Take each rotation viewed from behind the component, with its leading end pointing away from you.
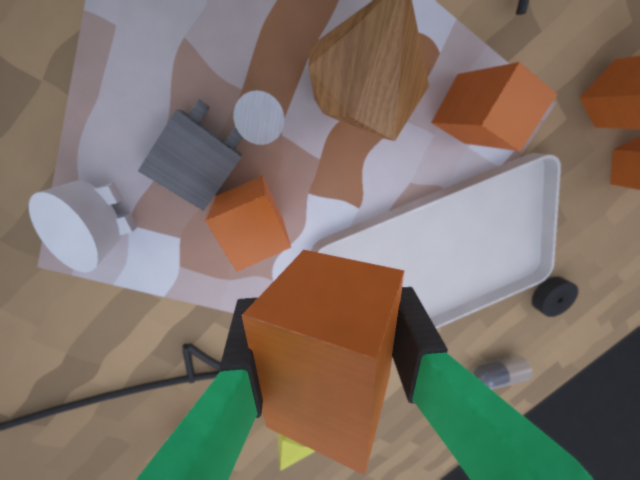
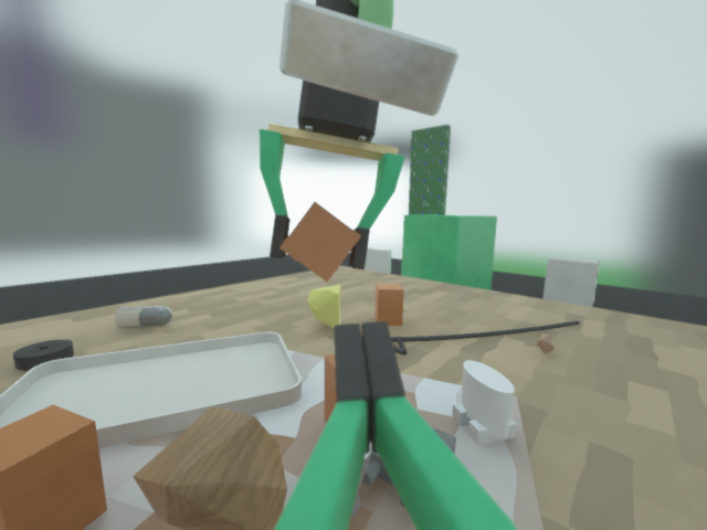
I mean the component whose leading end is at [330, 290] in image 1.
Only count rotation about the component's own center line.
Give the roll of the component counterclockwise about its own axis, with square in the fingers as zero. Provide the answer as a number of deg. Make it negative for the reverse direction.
+28
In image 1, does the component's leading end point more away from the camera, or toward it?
toward
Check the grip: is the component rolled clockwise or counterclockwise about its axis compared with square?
counterclockwise
